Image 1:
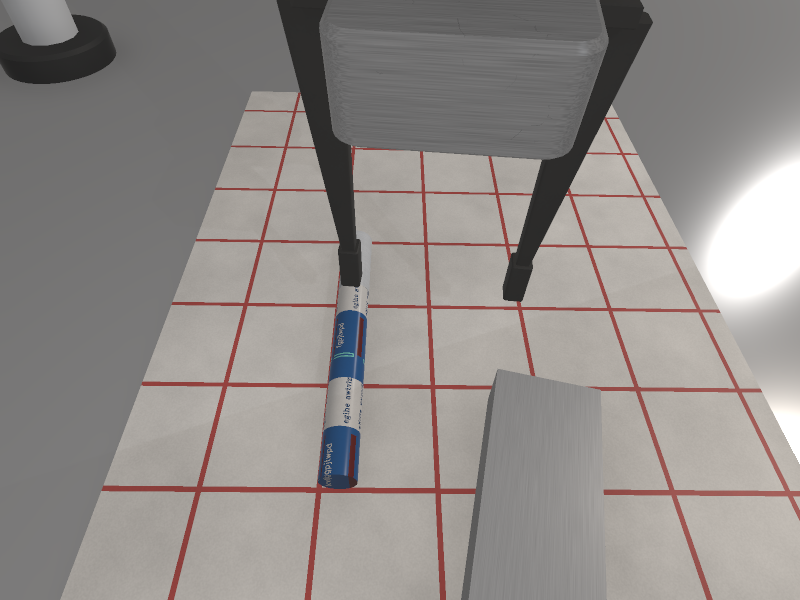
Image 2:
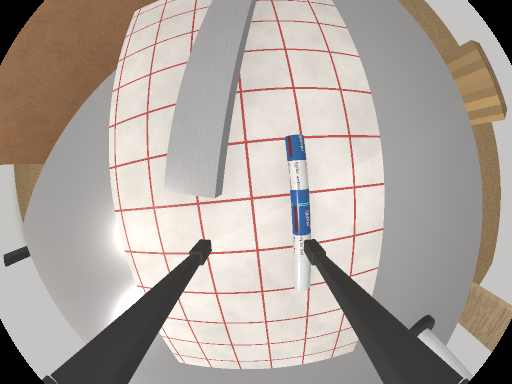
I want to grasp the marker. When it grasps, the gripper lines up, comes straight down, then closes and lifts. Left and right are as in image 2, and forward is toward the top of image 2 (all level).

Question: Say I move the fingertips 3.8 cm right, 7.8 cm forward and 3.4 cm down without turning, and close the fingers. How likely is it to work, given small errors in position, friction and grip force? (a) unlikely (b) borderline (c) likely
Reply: c
